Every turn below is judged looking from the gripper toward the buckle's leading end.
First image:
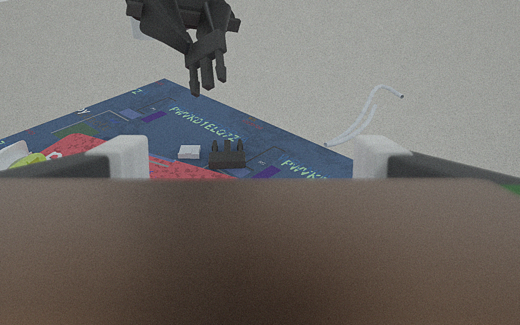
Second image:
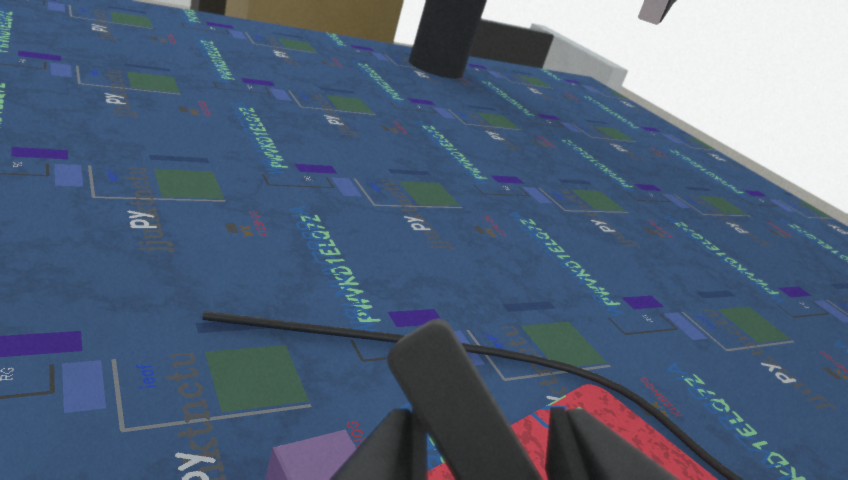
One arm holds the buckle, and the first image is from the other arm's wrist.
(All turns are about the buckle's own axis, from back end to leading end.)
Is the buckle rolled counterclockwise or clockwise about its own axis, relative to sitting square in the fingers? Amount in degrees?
Counterclockwise, 31°
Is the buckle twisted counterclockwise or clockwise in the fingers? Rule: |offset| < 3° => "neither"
Counterclockwise
